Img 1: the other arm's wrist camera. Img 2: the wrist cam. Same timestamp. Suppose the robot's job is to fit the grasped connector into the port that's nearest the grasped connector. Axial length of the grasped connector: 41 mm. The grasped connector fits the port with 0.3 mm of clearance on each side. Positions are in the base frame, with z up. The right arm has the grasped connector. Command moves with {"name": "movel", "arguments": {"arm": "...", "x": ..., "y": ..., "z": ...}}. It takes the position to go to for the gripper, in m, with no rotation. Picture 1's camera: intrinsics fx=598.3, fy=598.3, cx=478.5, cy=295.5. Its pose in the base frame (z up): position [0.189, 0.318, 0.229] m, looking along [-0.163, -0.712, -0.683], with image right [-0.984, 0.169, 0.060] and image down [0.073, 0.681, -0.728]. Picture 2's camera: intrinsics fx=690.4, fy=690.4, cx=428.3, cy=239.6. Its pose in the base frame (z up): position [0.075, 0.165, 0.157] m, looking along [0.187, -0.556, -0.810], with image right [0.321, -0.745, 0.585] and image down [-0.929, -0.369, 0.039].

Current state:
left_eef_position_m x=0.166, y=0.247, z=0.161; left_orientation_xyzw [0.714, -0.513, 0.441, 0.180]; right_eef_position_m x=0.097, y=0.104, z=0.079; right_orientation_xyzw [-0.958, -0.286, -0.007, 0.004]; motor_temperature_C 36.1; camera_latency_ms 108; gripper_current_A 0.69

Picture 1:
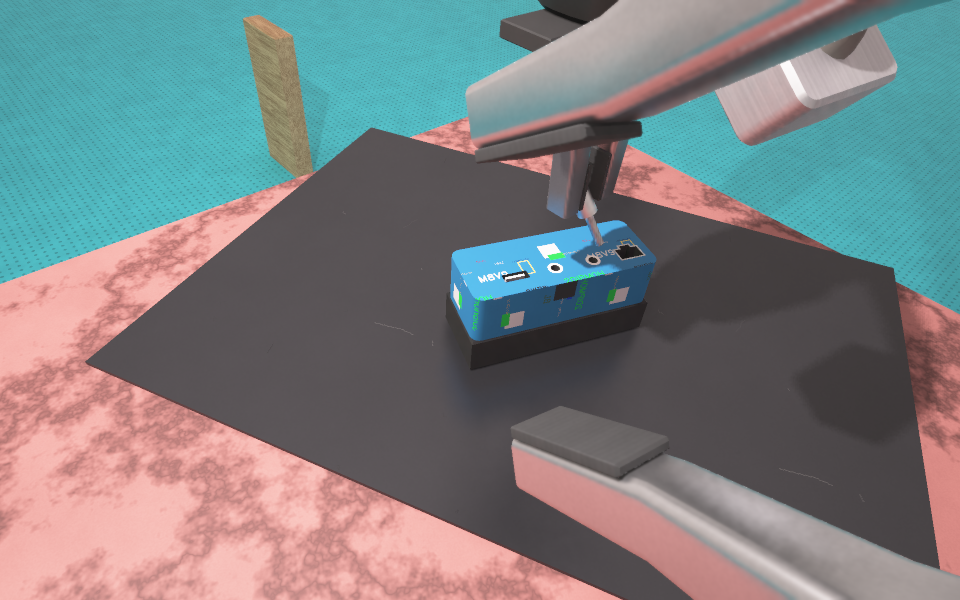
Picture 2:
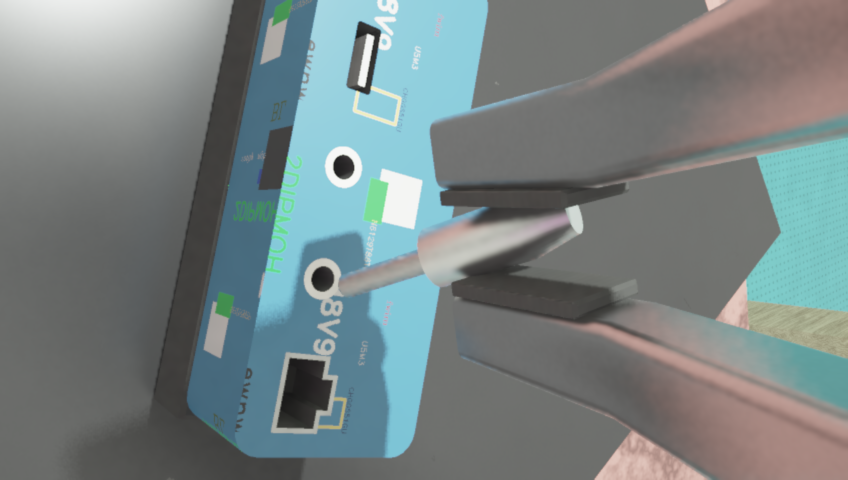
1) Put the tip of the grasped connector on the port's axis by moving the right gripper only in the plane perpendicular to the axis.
{"name": "movel", "arguments": {"arm": "right", "x": 0.098, "y": 0.103, "z": 0.079}}

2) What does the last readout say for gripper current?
0.69 A
